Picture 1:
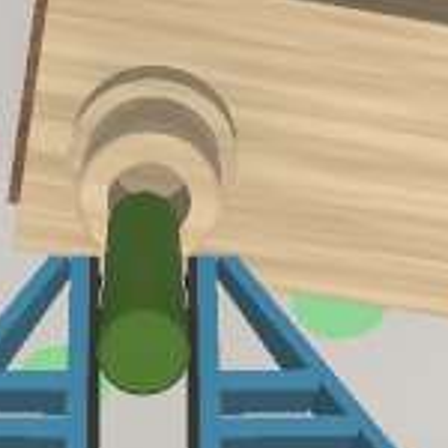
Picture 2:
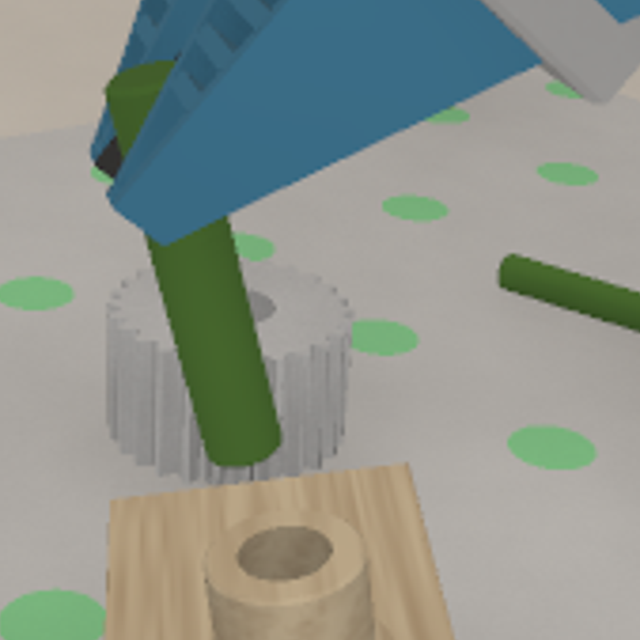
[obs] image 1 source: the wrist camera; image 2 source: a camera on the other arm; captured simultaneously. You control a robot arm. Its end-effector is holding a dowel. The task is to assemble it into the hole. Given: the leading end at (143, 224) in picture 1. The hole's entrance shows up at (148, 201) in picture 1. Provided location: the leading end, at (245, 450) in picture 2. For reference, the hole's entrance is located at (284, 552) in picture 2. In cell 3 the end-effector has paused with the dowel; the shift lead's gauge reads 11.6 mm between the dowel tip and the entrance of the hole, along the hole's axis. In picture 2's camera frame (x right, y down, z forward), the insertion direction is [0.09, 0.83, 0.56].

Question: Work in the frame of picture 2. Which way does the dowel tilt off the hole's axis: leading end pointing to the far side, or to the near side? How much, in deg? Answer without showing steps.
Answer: near side, 1 deg
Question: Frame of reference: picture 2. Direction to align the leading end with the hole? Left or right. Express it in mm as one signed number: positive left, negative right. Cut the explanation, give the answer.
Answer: -2.3
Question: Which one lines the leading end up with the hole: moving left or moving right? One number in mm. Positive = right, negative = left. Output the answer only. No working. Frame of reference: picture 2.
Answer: 2.3
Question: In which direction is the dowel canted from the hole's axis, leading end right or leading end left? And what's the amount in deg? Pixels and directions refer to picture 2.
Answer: right, 6 deg
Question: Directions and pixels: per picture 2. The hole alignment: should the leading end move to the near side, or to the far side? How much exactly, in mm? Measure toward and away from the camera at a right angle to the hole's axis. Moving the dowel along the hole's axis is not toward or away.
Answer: far side, 0.4 mm
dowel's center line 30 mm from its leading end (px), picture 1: (143, 338)
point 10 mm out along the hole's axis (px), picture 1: (145, 239)
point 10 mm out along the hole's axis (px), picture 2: (273, 459)
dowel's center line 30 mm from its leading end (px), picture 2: (158, 119)
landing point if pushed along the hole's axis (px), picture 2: (260, 558)
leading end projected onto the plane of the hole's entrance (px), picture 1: (147, 181)
